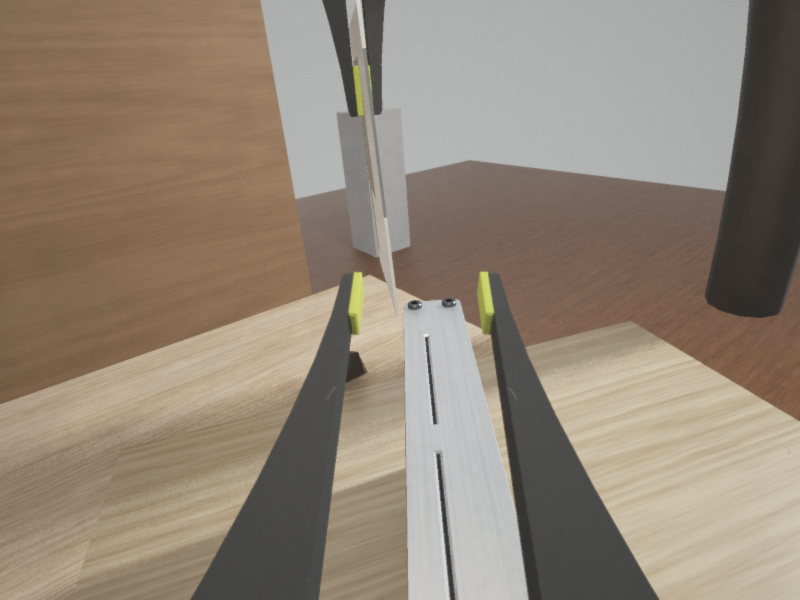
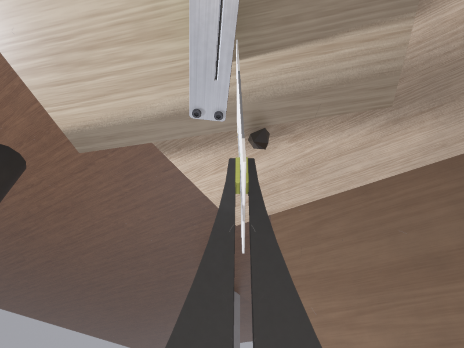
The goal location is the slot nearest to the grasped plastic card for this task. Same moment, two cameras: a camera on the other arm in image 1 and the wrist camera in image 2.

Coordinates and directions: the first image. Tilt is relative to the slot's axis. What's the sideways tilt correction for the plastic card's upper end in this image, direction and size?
Right, 2°
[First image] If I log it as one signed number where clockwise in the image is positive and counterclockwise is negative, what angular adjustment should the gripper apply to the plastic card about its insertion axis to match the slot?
8°
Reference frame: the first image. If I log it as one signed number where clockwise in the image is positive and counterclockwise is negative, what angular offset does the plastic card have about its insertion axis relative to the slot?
-8°
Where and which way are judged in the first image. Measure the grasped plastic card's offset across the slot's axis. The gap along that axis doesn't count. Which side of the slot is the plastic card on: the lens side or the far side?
the far side
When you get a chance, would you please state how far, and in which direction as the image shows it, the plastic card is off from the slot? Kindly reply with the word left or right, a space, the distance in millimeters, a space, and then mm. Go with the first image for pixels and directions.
left 12.8 mm
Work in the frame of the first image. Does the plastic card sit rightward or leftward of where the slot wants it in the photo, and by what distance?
Leftward, 12.8 mm
